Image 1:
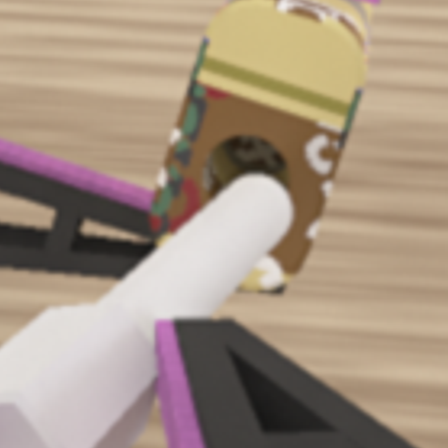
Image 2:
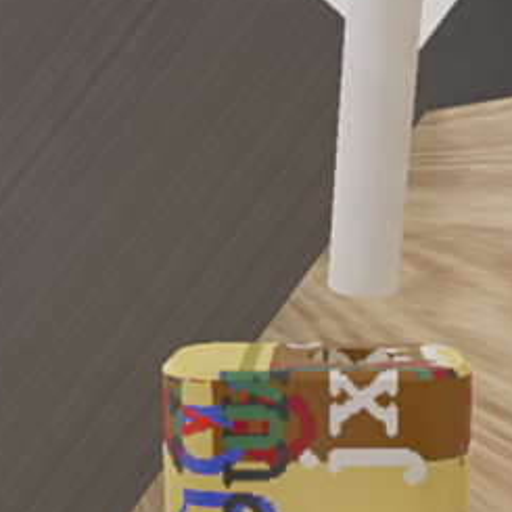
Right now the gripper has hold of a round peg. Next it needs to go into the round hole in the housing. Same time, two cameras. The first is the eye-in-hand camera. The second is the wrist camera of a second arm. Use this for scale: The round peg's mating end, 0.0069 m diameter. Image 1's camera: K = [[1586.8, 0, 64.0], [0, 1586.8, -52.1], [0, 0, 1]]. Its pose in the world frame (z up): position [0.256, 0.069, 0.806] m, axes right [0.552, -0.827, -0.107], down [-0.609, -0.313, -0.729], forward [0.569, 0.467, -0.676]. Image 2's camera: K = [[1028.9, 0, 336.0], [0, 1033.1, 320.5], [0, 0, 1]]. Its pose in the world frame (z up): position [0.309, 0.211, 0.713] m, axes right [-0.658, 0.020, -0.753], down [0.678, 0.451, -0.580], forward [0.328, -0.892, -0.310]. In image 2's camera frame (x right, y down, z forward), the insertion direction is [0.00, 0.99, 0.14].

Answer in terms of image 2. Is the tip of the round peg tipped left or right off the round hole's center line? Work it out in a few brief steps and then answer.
Tip at x=362, y=287
20 mm back along its center line: x=378, y=83
If it were straight, that would be at x=364, y=82
The difference has a component of 13.9 px right
At about 10.45 px/mm, that's 13.9 / 10.45 = 1.3 mm
Its rear end leans asin(1.3 / 20) = 4° that way, so its tip points left
Answer: left

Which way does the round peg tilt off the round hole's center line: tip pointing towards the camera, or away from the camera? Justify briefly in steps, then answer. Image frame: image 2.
If it were straight, the round peg would be seen about 84° from end-on
It's seen about 75° from end-on
Its rear end leans 84 - 75 = 9° towards the camera, so its tip points away from the camera
Answer: away

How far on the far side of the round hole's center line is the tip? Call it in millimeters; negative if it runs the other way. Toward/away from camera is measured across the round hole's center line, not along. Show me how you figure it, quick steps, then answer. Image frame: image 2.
Image 2: tip at x=362, y=287, round hole at x=351, y=355
Image 1: tip at x=257, y=209, round hole at x=246, y=176
Let g be the gap along the axis, d the offset away from image 2's camera, and s the offset to the right in image 2
s ≈ 1.1 mm
In image 2 it looks 6.7 mm out along the axis: 0.98 g + 0.17 d = 6.7
In image 1 it looks 2.2 mm across the axis (right is positive): 1.0 d + 0.01 s = 2.2
Solving: g = 6.5 mm, d = 2.2 mm
Answer: 2.2
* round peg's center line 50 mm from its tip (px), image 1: x=73, y=391
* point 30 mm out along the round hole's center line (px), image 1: x=214, y=259
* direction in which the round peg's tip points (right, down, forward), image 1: [0.37, -0.10, 0.93]
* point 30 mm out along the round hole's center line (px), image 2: x=353, y=42
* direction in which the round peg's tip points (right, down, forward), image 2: [-0.07, 0.95, 0.30]
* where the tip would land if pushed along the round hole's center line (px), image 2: x=362, y=351
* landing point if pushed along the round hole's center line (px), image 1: x=262, y=193
